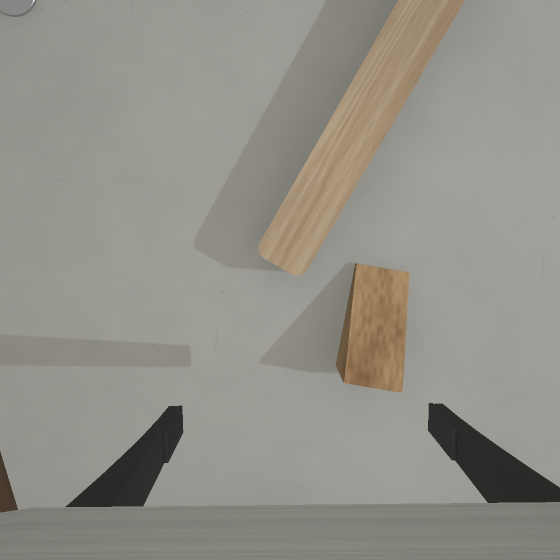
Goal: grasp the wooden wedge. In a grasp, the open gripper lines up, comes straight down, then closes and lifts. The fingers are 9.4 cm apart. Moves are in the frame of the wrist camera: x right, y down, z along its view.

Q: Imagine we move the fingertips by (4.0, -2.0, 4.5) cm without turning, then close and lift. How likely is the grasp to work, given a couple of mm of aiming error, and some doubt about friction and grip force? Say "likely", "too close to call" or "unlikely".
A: too close to call

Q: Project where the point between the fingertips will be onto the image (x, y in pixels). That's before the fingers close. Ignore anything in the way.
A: (378, 346)

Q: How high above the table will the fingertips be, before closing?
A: 2.1 cm

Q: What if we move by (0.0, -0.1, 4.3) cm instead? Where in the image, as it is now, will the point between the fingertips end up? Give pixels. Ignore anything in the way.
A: (299, 385)

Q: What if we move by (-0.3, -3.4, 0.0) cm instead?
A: (297, 330)

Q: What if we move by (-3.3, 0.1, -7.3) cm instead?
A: (163, 556)

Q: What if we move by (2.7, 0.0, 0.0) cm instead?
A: (375, 417)

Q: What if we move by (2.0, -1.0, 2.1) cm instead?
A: (347, 377)

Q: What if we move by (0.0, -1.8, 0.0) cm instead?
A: (305, 371)

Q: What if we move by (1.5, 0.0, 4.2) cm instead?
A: (329, 386)

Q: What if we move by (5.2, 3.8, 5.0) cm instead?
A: (400, 455)
